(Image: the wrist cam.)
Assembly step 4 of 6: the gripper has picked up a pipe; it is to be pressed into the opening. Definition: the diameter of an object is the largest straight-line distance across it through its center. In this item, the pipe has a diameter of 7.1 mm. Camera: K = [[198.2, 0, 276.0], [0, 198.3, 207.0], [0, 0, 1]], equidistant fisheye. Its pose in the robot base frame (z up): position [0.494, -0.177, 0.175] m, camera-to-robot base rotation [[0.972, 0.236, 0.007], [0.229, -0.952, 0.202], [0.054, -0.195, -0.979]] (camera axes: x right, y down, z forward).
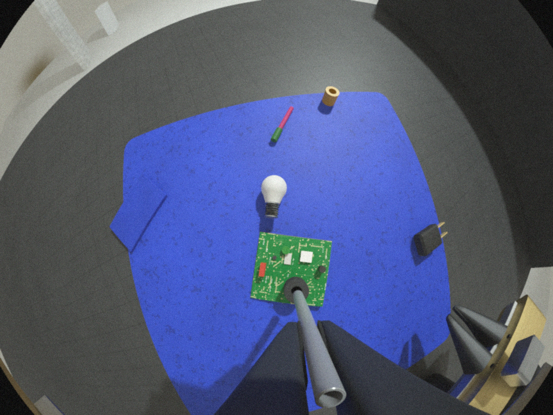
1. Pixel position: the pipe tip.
(298, 295)
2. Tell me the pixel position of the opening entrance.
(296, 291)
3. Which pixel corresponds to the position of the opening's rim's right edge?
(301, 291)
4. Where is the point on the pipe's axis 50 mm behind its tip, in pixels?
(305, 320)
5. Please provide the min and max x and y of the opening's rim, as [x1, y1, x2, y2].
[291, 286, 301, 296]
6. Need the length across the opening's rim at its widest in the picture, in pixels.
11 px
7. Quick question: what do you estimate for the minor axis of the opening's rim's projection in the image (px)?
10 px
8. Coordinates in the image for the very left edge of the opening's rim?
(291, 291)
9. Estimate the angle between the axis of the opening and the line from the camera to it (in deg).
13°
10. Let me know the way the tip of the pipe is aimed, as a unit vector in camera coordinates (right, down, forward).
[0.03, 0.19, 0.98]
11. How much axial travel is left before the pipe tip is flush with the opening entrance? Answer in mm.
Can't tell exactly from nearly end-on: about 2 to 19 mm. A look from the side would help.
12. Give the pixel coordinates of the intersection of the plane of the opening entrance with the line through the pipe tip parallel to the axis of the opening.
(296, 290)
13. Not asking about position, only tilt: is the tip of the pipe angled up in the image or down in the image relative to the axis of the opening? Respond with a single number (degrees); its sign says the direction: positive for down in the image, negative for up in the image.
-1
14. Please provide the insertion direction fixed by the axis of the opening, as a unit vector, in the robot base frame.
[0.09, 0.01, -1.00]
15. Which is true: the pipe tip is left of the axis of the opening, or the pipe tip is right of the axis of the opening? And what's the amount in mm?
0.0 mm
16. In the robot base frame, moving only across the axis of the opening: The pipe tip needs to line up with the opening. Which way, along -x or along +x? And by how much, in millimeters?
+x, 0.1 mm
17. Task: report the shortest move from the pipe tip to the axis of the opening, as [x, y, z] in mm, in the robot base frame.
[0.1, -0.5, 0.0]
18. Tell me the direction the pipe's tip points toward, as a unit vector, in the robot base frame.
[0.08, 0.03, -1.00]
